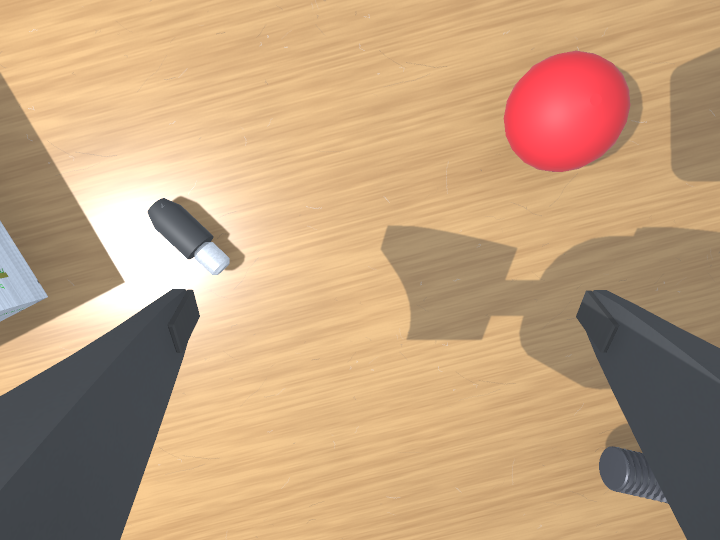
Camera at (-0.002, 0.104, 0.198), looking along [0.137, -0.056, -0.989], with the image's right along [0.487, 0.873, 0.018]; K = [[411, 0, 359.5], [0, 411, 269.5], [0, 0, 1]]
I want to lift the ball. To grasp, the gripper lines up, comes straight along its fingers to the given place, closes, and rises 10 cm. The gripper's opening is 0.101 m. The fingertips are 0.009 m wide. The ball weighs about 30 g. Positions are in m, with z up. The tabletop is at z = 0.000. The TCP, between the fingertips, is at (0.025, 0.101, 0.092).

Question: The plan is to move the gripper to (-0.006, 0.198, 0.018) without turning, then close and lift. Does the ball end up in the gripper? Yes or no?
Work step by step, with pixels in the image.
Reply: Open fingertips: (423, 88) and (662, 91)
Their height above the table: 0.018 m
Way in: clear.
The fingers overlap it by 0.031 m from their tips.
Width at the pads: 0.044 m
Once gripped, the pads press on it about 10° from head-on.
Weight: about 30 g
Center of mass: (563, 114)
The pads can hold that.
Answer: Yes
